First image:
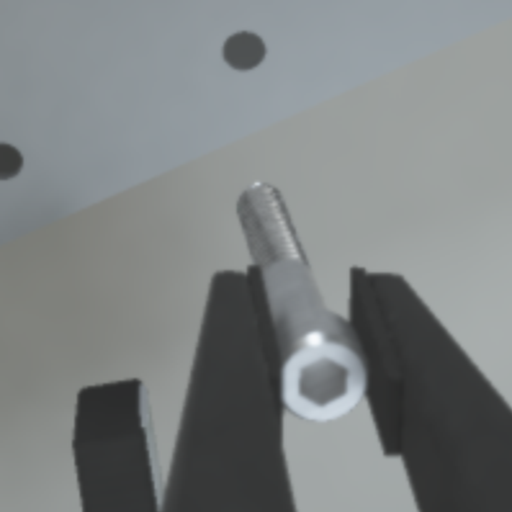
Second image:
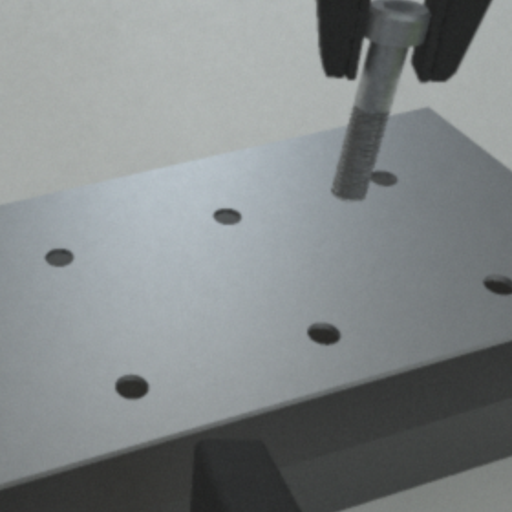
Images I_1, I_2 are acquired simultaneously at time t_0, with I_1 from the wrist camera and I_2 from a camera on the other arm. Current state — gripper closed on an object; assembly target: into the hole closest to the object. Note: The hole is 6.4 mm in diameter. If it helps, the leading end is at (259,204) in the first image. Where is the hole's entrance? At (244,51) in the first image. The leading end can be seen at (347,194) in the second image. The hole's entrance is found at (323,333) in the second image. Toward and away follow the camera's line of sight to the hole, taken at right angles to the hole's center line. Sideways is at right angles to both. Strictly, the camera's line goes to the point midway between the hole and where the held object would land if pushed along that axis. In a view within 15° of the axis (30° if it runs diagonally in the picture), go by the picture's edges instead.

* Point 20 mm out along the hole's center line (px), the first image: (260,127)
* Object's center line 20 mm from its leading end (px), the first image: (295,304)
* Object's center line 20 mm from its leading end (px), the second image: (378,83)
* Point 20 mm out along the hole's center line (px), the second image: (342,254)
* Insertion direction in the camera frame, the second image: [0.05, 0.74, 0.67]
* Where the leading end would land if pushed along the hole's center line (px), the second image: (314,337)
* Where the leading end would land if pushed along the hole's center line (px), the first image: (231,59)
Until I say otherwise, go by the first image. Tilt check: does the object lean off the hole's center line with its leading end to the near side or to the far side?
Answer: Far side
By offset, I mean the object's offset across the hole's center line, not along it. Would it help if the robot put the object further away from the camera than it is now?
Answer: No
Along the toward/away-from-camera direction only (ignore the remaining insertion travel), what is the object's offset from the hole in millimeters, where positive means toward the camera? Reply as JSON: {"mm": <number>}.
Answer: {"mm": -1}
